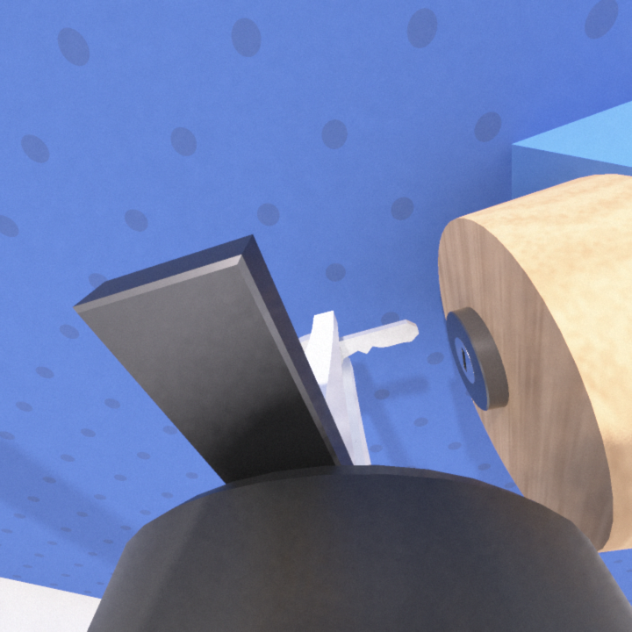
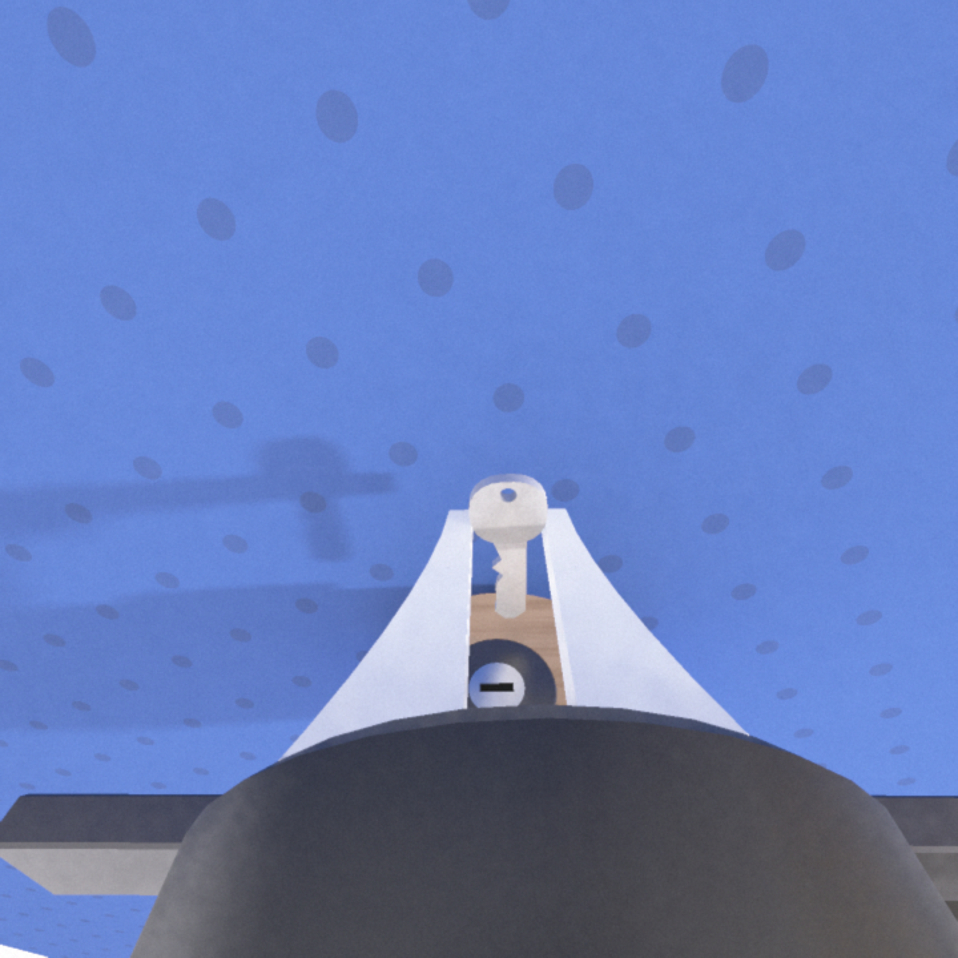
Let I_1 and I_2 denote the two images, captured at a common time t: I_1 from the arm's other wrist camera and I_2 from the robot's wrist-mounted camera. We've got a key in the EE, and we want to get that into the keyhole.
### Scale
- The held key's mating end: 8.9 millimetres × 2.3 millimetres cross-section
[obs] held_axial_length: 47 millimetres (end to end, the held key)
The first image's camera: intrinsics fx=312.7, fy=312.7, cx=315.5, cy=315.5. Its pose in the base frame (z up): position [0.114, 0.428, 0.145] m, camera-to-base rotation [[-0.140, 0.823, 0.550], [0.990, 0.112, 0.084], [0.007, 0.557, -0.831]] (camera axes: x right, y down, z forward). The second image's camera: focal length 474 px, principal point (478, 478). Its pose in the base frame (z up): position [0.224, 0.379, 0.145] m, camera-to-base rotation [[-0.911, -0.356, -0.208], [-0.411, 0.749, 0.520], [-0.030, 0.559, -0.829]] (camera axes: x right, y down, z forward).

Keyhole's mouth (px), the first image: (464, 360)
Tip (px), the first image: (417, 328)
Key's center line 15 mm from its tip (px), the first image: (376, 339)
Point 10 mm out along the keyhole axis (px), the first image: (432, 367)
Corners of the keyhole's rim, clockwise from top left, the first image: (461, 346), (464, 352), (467, 372), (463, 367)
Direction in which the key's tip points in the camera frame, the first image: [0.95, -0.27, -0.17]
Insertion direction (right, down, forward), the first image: [0.94, -0.28, -0.18]
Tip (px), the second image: (509, 614)
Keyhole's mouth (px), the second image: (496, 687)
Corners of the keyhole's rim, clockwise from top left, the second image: (479, 683), (513, 682), (514, 691), (479, 692)
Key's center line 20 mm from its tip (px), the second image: (508, 563)
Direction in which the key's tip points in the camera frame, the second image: [0.05, 0.83, 0.56]
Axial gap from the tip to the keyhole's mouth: 0.010 m
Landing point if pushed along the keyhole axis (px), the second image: (510, 637)
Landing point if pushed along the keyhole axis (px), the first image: (445, 321)

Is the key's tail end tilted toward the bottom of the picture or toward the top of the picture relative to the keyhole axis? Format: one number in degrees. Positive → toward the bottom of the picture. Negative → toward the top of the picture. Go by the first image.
-0.4

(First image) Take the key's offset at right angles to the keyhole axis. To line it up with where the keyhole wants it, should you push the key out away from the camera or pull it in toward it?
Pull in

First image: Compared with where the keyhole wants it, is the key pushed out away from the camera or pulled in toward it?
Pushed out
